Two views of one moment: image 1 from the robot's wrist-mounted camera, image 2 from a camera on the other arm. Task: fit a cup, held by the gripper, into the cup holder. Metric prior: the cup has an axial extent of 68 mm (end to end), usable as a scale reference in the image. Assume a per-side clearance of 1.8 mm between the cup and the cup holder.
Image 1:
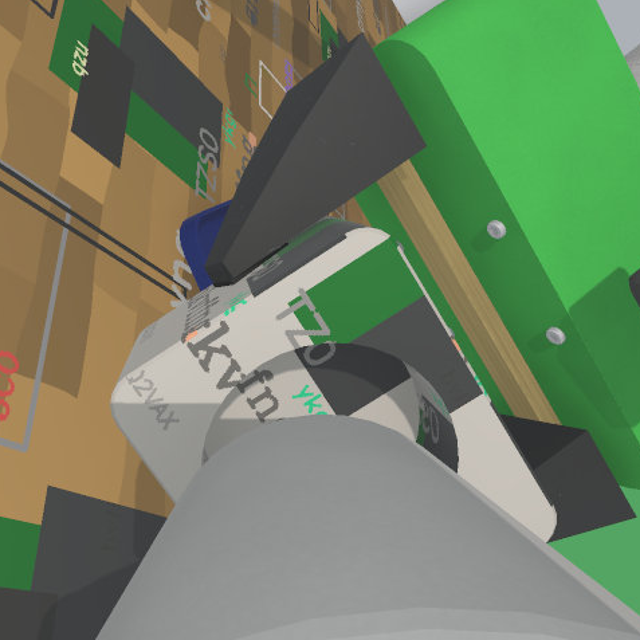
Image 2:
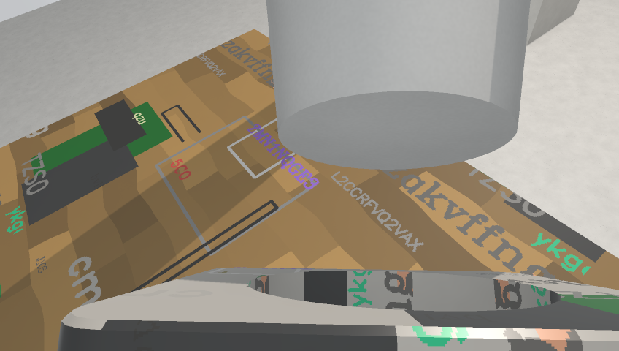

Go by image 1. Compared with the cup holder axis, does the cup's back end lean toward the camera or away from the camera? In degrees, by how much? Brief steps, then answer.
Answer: If it were straight, the cup would be seen about 34° from end-on
It's seen about 33° from end-on
Its back end leans 34 - 33 = 1° toward the camera, so its leading end points away from the camera
Answer: 1° toward
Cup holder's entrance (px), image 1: (330, 468)
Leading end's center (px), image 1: (320, 560)
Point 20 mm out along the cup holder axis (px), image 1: (349, 513)
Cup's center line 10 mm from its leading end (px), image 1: (327, 596)
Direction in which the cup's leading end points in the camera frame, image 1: [0.03, -0.20, 0.98]
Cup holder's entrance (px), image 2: (389, 282)
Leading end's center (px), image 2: (389, 142)
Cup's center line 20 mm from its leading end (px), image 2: (389, 67)
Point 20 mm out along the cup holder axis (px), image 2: (387, 186)
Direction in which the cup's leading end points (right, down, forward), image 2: [-0.05, 0.97, -0.23]
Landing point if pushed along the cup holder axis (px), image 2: (392, 278)
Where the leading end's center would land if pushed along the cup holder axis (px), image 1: (295, 478)
